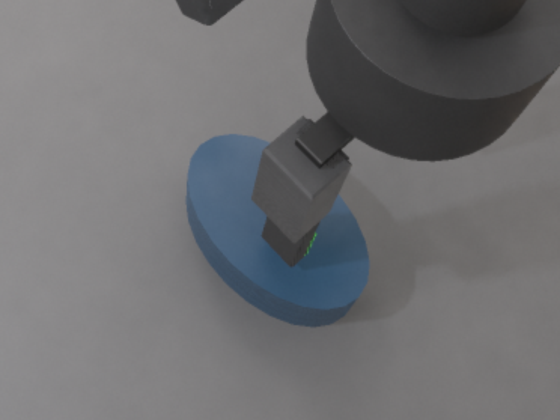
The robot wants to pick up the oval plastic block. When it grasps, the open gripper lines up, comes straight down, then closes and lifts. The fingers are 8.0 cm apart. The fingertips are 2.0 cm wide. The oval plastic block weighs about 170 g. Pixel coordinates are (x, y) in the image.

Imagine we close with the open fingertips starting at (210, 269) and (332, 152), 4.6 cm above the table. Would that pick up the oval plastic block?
No
